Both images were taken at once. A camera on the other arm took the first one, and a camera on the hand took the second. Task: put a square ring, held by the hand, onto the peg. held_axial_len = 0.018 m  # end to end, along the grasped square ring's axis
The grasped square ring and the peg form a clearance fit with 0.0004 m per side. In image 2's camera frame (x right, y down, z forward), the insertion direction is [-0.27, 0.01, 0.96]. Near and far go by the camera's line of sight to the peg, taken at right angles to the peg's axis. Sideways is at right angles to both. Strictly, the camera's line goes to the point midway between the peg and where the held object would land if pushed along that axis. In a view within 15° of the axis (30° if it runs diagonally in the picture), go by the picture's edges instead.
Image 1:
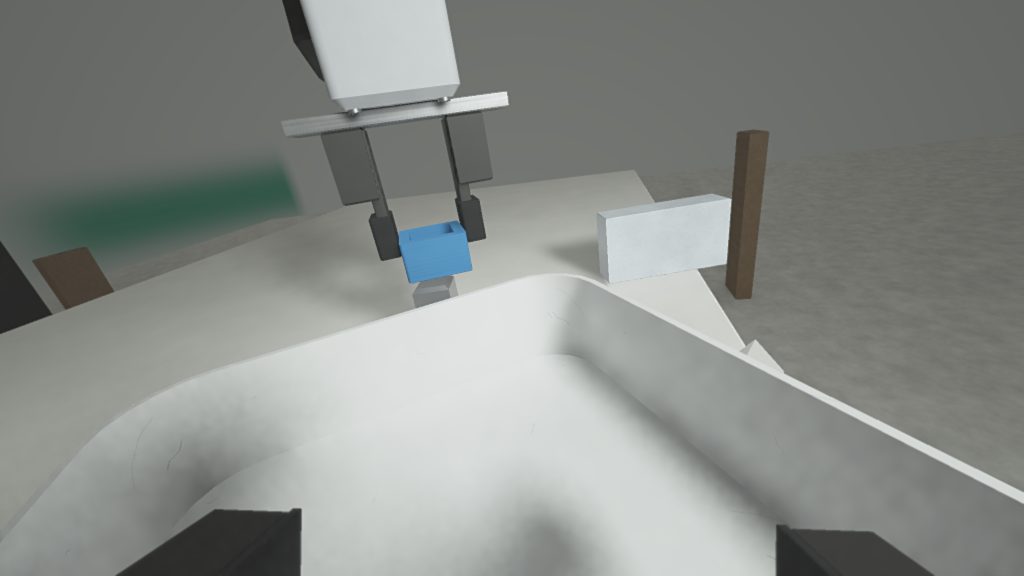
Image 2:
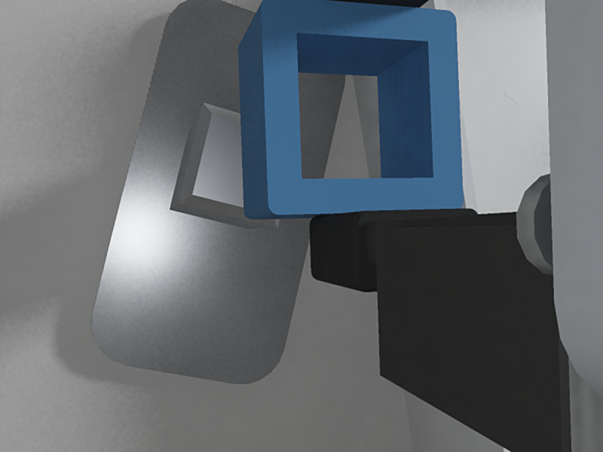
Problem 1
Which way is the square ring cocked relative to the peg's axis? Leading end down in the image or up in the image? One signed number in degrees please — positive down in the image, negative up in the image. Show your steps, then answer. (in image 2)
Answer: Leading end at [325, 131]
10 mm back along its center line: [346, 119]
If it were straight, that would be at [345, 120]
The difference has a component of 0.6 px up in the image
At about 6.47 px/mm, that's 0.6 / 6.47 = 0.1 mm
Its back end leans asin(0.1 / 10) = 1° that way, so its leading end points down in the image
Answer: 1
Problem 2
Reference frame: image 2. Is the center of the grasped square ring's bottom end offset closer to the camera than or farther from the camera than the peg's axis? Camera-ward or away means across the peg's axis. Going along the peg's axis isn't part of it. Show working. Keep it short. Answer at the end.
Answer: Image 2: leading end at [325, 131], peg at [242, 165]
Image 1: leading end at [438, 267], peg at [433, 281]
Let g be the gap along the axis, d the offset away from image 2's camera, and s the offset downward in image 2
s ≈ 2.3 mm
In image 2 it looks 15.1 mm out along the axis: 0.21 g + 0.98 d - 0.05 s = 15.1
In image 1 it looks 6.0 mm out along the axis: 0.94 g - 0.29 d - 0.16 s = 6.0
Solving: g = 10.8 mm, d = 13.2 mm
Answer: farther
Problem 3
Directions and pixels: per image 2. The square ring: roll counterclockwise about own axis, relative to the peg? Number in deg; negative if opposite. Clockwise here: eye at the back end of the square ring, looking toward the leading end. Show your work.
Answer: Across its leading end, its midline runs from [322, 46] to [328, 217]
Matched to the peg, that would run from [344, 50] to [306, 215]
So it's rolled about 15° counterclockwise
Answer: 15
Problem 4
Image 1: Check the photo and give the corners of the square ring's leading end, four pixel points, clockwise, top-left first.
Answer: [407, 265], [463, 253], [473, 270], [409, 284]
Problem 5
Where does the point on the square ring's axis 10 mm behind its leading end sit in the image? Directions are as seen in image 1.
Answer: [434, 248]
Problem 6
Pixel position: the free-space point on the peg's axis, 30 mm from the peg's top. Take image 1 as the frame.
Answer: [419, 226]
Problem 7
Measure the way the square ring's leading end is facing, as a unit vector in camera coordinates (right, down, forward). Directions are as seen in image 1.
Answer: [0.13, 0.91, 0.40]
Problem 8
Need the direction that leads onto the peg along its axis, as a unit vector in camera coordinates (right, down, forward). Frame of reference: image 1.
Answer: [0.14, 0.91, 0.40]
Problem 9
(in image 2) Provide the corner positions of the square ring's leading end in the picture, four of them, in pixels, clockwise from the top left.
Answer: [237, 40], [400, 50], [407, 215], [243, 220]
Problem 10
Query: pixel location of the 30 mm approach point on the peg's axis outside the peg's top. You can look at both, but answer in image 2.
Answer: [282, 139]
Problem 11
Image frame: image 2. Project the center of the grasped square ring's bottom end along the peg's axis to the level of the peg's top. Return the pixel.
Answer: [307, 141]
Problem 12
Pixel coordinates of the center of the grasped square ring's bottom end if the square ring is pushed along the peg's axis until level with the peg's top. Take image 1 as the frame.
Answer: [443, 287]
